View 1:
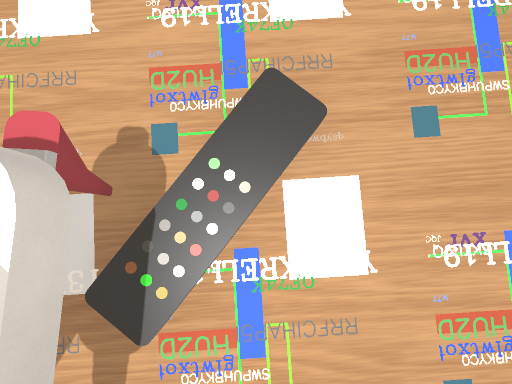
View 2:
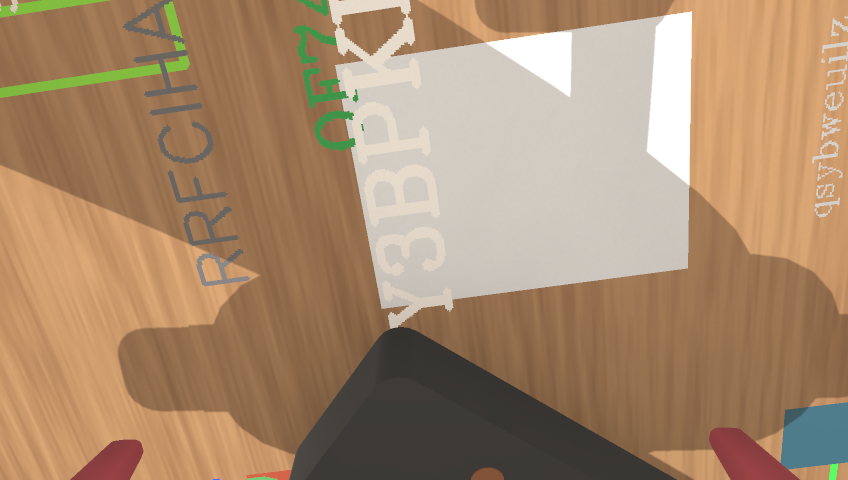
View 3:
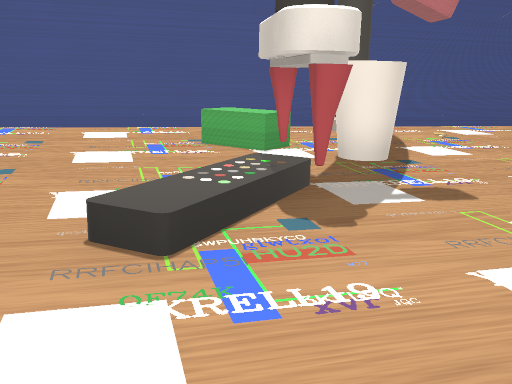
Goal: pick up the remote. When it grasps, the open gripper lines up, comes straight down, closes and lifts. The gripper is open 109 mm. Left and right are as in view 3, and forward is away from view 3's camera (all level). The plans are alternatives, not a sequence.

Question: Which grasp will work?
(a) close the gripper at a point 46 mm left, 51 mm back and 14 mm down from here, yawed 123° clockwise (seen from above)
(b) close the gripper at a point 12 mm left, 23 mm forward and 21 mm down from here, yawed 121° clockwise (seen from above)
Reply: (a)
